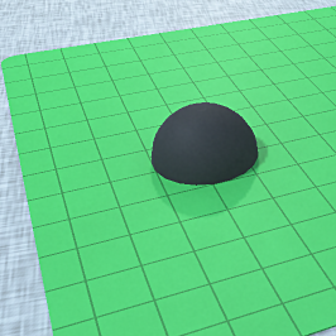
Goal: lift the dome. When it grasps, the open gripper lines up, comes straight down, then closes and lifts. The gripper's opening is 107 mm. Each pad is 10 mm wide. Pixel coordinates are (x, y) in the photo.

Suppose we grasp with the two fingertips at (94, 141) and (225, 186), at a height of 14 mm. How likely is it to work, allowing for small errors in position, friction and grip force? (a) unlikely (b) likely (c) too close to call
a
